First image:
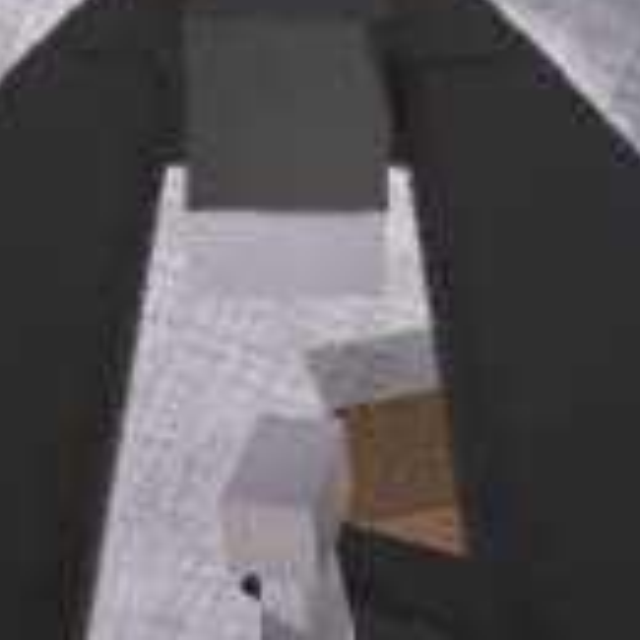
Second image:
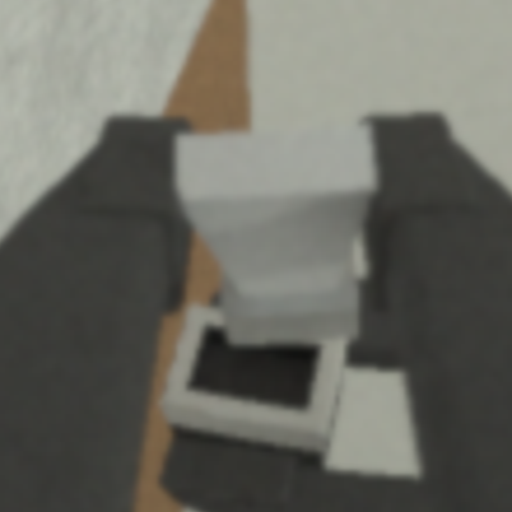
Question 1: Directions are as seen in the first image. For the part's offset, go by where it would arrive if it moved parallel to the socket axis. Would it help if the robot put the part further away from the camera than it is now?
Yes
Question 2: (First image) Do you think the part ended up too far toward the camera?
Yes
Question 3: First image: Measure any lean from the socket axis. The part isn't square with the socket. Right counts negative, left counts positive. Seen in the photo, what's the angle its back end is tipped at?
-4.5°
